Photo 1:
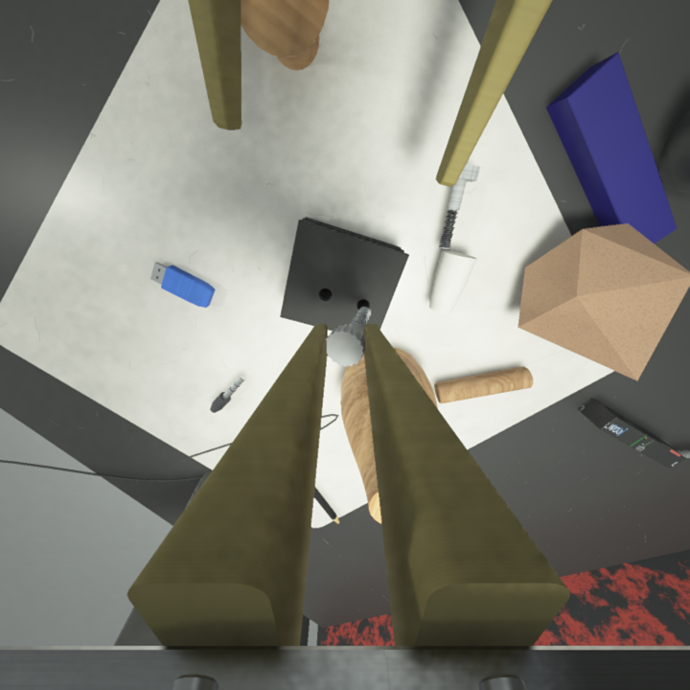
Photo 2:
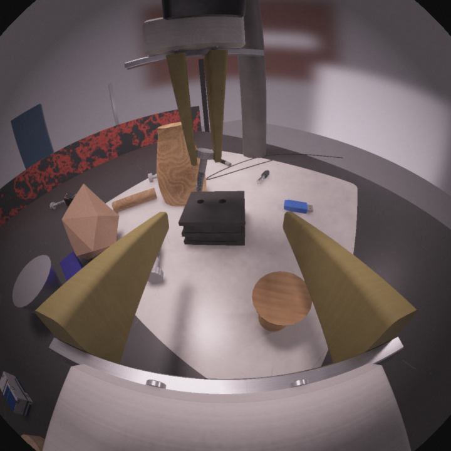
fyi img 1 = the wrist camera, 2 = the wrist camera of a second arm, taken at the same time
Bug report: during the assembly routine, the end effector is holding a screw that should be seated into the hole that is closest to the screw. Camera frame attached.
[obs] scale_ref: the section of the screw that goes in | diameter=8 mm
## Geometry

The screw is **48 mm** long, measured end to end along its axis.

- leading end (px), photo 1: (364, 312)
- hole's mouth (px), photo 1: (363, 305)
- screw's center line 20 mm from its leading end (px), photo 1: (357, 325)
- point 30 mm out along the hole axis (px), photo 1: (366, 323)
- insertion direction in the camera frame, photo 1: [0.00, -0.47, 0.88]
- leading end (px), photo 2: (198, 190)
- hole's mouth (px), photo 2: (200, 201)
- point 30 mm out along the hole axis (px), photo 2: (197, 178)
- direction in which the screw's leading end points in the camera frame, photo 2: [-0.21, 0.79, 0.57]
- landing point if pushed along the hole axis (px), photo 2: (200, 201)
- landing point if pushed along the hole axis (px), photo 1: (363, 304)
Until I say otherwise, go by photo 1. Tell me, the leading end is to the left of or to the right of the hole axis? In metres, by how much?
0.0002 m right
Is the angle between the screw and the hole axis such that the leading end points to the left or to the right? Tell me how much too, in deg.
16° right
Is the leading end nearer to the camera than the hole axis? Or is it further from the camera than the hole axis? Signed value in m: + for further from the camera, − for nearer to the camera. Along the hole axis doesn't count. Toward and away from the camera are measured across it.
-0.0010
